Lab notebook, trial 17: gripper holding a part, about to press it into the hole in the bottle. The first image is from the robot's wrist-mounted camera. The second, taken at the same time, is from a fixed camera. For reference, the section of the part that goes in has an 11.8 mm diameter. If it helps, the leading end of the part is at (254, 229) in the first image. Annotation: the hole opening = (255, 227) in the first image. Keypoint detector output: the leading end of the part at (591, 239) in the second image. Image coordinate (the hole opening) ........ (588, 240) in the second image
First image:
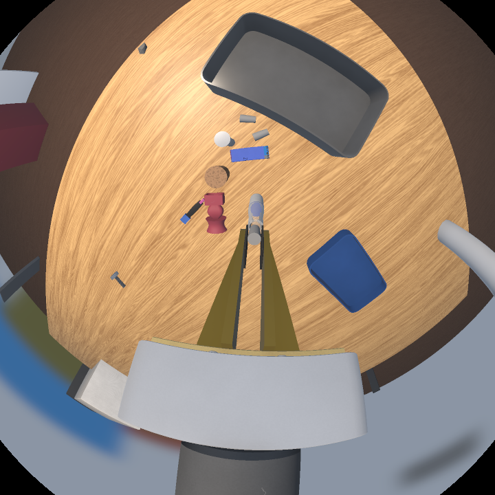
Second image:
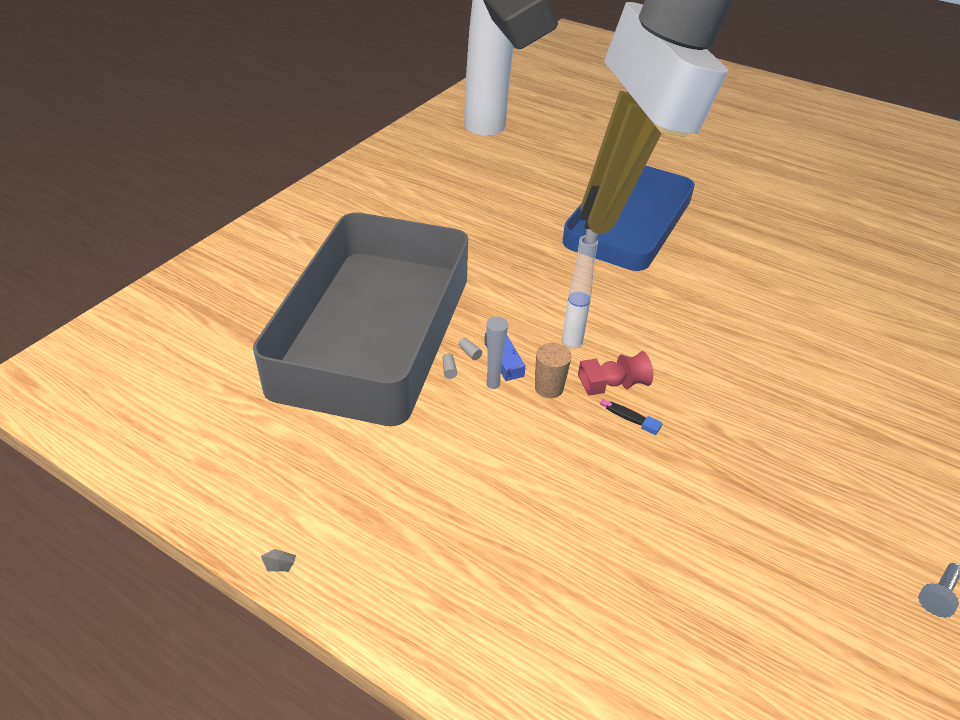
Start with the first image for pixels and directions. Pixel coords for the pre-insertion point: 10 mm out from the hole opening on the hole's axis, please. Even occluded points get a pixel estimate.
(255, 230)
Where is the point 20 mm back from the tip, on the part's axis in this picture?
(254, 237)
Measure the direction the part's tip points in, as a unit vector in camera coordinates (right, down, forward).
[0.06, -0.48, 0.88]
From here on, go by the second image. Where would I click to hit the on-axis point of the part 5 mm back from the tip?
(592, 234)
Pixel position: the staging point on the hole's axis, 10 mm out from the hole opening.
(590, 231)
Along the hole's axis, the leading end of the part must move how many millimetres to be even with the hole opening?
1.3 mm
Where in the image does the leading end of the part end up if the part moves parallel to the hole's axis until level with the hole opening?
(591, 240)
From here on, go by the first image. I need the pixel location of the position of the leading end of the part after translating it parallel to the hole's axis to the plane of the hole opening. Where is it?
(254, 228)
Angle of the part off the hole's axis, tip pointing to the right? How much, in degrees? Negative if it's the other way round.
0
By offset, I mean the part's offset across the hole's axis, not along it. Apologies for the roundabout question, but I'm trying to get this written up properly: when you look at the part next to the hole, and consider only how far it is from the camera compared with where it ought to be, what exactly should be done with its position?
Move it closer to the camera
